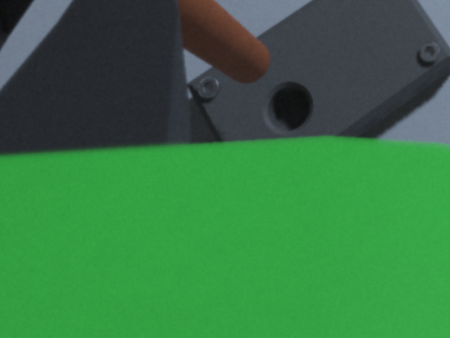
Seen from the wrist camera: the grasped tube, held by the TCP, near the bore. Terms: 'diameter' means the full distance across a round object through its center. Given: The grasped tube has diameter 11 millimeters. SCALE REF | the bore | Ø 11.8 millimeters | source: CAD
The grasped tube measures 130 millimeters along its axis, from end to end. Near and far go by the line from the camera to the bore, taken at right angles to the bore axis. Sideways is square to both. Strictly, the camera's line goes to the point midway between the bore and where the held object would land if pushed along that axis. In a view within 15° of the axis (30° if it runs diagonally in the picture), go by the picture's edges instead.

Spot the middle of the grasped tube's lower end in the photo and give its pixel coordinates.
[248, 61]

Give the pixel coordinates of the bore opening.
[287, 108]

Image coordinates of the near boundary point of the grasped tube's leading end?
[266, 71]

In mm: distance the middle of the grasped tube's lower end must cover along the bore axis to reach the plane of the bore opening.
Unclear from nearly end-on: about 7 to 31 mm. A side view would settle it.

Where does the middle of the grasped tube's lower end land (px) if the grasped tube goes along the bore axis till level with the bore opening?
[269, 73]

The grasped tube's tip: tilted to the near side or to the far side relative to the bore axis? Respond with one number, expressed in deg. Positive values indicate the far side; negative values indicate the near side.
3

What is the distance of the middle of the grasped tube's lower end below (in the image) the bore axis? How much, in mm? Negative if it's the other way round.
-5.7

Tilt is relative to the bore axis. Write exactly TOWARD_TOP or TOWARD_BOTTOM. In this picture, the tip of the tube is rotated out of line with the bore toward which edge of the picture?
TOWARD_BOTTOM

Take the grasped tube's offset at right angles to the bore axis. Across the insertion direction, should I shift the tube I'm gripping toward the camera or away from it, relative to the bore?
I should shift it toward the camera.
